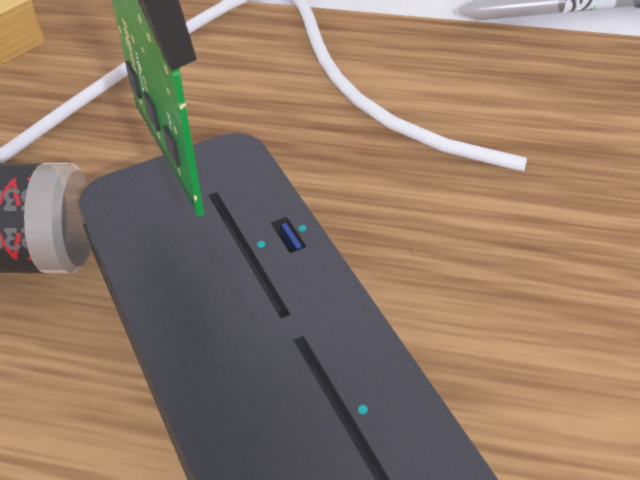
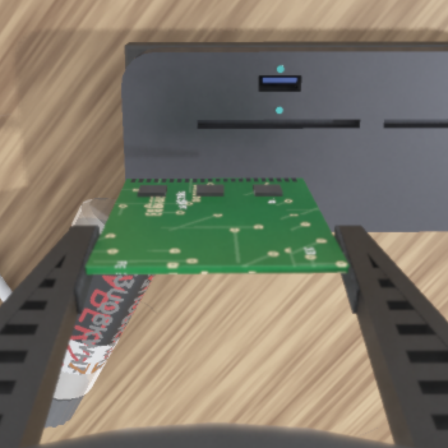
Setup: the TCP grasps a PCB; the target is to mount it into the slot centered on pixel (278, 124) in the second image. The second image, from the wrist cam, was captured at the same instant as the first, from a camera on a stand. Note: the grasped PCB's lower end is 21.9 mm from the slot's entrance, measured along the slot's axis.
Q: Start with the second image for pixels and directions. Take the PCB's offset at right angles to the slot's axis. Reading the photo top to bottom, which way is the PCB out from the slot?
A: Toward the bottom
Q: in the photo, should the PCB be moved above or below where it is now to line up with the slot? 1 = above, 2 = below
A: 1
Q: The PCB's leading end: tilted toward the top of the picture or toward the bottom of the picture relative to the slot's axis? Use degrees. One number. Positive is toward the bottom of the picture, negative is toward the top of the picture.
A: 1
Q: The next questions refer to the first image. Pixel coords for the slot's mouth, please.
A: [246, 250]
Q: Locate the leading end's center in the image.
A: [167, 156]
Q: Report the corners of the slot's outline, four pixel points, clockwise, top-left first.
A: [207, 195], [217, 191], [290, 314], [280, 318]
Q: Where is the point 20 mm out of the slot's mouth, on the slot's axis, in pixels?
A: [237, 194]
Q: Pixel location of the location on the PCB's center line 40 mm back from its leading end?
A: [138, 12]
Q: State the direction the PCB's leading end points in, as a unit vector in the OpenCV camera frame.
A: [0.01, 0.68, 0.73]
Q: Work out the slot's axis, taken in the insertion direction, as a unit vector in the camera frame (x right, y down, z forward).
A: [0.04, 0.67, 0.74]
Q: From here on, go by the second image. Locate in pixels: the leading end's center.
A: [214, 181]
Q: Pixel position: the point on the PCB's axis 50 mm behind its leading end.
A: [216, 249]
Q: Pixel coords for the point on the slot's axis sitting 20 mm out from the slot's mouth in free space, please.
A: [286, 139]
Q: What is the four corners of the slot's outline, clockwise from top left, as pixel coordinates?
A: [197, 119], [360, 119], [359, 128], [197, 128]
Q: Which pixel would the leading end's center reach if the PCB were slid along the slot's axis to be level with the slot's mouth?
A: [214, 159]
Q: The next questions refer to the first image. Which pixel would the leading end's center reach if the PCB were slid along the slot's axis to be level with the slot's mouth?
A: [181, 218]
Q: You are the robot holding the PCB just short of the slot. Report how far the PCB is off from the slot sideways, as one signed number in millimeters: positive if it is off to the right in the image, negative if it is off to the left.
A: -15 mm
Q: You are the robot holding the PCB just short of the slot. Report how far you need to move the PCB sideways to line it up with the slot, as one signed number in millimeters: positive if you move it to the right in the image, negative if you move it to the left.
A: +15 mm
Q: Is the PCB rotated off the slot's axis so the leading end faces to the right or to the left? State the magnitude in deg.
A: left, 1°
